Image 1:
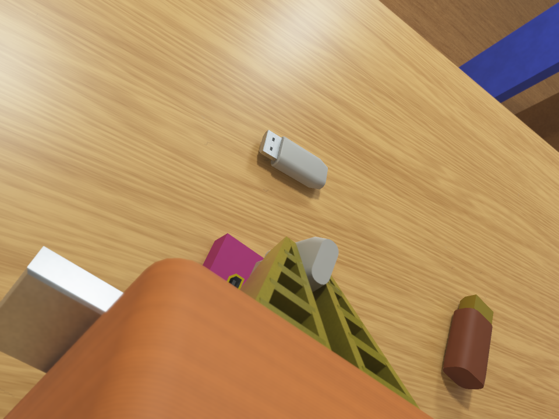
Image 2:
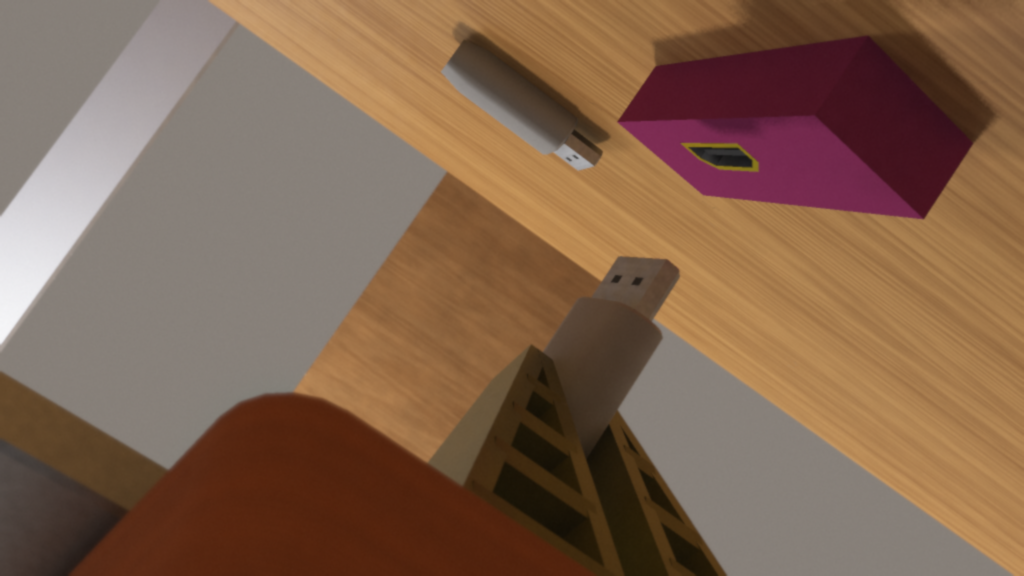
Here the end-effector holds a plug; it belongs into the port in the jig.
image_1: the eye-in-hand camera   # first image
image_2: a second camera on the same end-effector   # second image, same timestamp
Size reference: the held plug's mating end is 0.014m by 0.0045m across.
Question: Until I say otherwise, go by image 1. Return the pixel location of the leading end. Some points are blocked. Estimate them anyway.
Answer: (255, 276)

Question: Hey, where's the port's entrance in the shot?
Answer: (230, 291)

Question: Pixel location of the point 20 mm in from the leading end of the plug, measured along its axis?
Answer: (286, 269)

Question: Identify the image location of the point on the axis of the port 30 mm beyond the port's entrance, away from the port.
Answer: (273, 275)

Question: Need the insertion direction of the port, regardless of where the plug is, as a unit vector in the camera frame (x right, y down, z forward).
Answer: [-0.57, 0.33, 0.75]

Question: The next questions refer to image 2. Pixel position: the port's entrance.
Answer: (723, 156)

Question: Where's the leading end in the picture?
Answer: (652, 265)

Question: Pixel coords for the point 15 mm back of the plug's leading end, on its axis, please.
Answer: (598, 348)

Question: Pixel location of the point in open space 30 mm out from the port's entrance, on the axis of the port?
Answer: (610, 323)

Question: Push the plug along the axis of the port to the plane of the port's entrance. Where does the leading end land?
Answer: (722, 161)

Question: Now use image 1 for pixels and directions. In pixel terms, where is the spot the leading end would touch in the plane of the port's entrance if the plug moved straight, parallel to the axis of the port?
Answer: (229, 287)

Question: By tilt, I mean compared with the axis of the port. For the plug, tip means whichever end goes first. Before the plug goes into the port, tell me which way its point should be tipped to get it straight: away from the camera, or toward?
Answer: Toward

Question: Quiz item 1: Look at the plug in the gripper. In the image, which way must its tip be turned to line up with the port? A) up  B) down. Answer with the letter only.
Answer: B

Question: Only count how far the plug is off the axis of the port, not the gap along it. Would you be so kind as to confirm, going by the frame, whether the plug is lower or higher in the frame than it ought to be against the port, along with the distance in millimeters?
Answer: Higher, 1.8 mm

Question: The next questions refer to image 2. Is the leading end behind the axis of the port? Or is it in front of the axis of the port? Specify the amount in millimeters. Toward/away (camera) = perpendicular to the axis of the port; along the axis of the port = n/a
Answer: 1.8 mm behind

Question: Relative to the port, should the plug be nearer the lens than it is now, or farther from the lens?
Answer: Nearer
